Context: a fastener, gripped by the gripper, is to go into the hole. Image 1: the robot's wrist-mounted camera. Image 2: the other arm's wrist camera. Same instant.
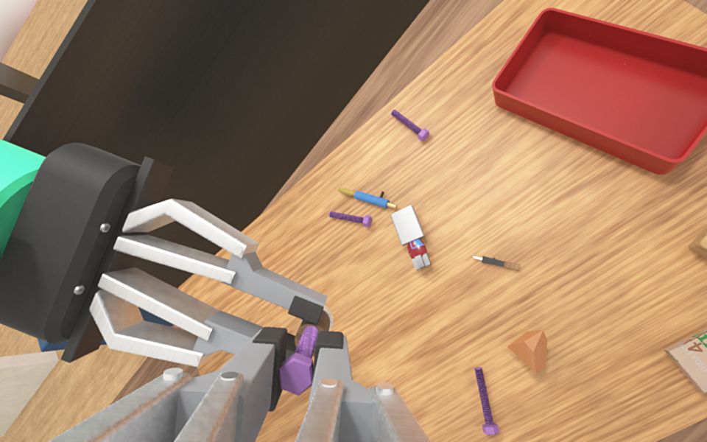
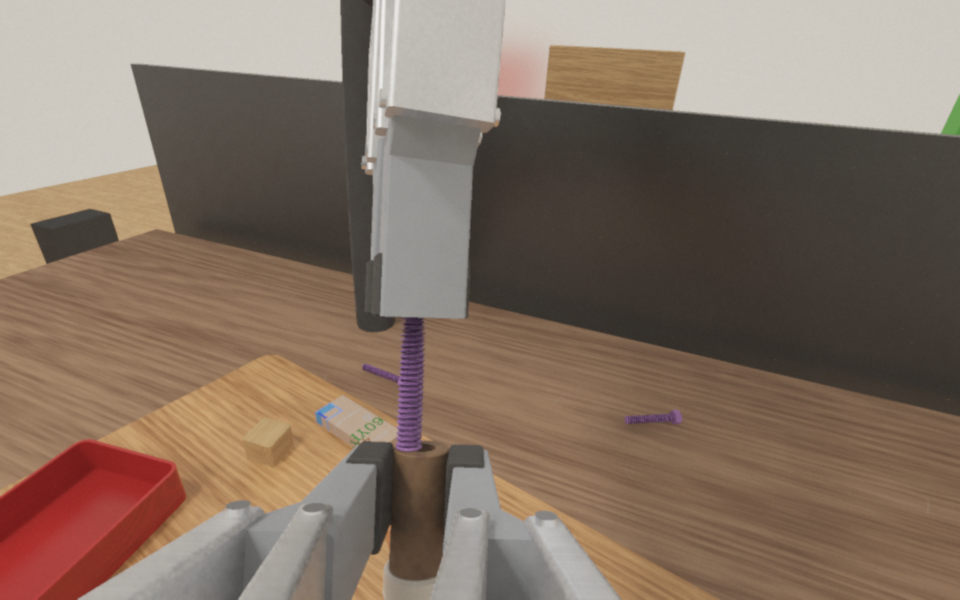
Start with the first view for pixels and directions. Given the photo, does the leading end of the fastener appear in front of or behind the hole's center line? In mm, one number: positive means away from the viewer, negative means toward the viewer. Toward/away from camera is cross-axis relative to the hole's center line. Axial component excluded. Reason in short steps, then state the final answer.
The first view: tip at (311, 332), hole at (310, 340)
The second view: tip at (408, 448), hole at (421, 447)
Let g be the gap along the axis, d the offset away from the first view's camera, and s the offset to the right in the first view
s ≈ -1.1 mm
In the first view it looks -3.7 mm out along the axis: 0.32 g + 0.95 d + 0.01 s = -3.7
In the second view it looks -0.1 mm out along the axis: 0.96 g - 0.01 d + 0.28 s = -0.1
Solving: g = 0.2 mm, d = -3.9 mm
Answer: -3.9
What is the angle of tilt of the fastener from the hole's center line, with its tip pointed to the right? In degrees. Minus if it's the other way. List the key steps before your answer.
Tip at (311, 332)
50 mm back along its center line: (298, 371)
If it were straight, that would be at (298, 371)
The difference has a component of 0.0 px to the right
At about 2.57 px/mm, that's 0.0 / 2.57 = 0.0 mm
Its tail end leans asin(0.0 / 50) = 0° that way
Answer: 0
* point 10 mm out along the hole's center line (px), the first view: (308, 346)
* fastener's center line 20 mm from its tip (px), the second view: (411, 382)
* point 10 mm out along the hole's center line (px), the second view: (423, 415)
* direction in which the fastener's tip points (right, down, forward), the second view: [-0.04, 1.00, -0.02]
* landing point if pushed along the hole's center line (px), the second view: (408, 448)
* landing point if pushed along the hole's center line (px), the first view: (311, 332)
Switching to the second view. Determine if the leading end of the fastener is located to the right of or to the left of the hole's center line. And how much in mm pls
left, 4.0 mm
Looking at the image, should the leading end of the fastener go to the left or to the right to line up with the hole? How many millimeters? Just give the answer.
right, 4.0 mm
